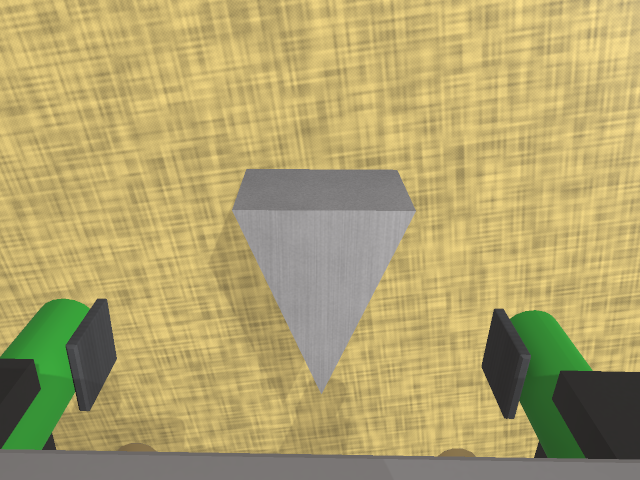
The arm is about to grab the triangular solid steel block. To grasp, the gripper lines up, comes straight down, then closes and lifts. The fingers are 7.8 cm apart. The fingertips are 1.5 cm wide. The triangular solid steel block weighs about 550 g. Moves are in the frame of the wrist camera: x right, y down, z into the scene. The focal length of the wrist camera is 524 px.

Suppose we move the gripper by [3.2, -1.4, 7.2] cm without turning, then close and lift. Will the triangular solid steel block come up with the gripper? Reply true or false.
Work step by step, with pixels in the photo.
Open fingertips: [289, 253] and [513, 260]
Their height above the table: 1.8 cm
Way in: a finger hits the triangular solid steel block at [284, 261].
Answer: false

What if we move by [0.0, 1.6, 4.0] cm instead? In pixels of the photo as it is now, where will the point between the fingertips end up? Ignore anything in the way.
[306, 365]

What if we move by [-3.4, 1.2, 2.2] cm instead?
[169, 366]
